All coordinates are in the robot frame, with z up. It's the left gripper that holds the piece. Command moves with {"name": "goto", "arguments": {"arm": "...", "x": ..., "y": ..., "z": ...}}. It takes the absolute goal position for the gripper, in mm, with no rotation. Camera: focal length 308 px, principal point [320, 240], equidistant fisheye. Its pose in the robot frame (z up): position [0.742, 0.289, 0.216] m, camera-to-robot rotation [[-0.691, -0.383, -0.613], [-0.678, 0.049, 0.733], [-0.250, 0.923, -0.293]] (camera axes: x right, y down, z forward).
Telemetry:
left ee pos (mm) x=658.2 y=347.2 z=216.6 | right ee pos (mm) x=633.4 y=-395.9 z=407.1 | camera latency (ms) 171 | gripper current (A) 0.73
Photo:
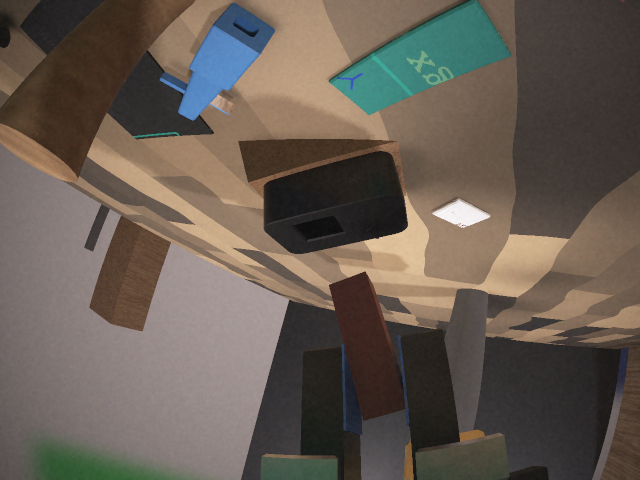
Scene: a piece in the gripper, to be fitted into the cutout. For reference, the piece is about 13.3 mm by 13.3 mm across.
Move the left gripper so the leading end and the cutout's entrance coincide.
{"name": "goto", "arguments": {"arm": "left", "x": 672.6, "y": 355.1, "z": 200.9}}
